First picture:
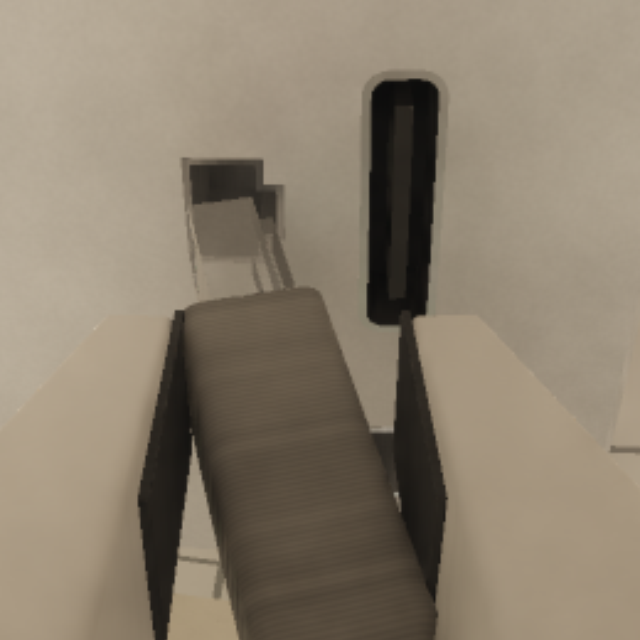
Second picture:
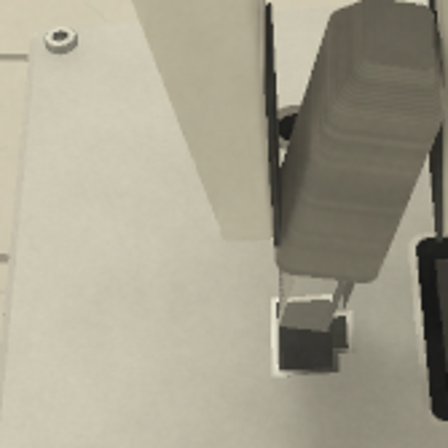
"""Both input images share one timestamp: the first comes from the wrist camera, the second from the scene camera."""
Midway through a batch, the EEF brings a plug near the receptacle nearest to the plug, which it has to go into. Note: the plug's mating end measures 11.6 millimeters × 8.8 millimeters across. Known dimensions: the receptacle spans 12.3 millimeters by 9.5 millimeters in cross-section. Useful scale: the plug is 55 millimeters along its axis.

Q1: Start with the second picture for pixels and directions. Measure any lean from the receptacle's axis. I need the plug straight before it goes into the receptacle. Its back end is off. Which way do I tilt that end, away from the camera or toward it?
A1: Away from the camera.
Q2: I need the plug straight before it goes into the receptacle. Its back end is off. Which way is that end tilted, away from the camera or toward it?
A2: Toward the camera.
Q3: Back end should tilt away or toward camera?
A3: away
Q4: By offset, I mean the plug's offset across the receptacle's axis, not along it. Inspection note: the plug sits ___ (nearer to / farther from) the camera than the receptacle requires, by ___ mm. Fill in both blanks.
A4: Farther from, 1.1 mm
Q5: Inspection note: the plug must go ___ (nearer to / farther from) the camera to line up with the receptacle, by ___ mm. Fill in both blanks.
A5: Nearer to, 1.1 mm
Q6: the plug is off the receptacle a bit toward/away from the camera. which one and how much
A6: away, 1.1 mm
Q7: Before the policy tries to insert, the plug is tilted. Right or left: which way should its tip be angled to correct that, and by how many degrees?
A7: Right, 15 degrees
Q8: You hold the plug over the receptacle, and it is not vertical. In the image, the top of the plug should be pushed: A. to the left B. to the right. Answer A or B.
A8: A
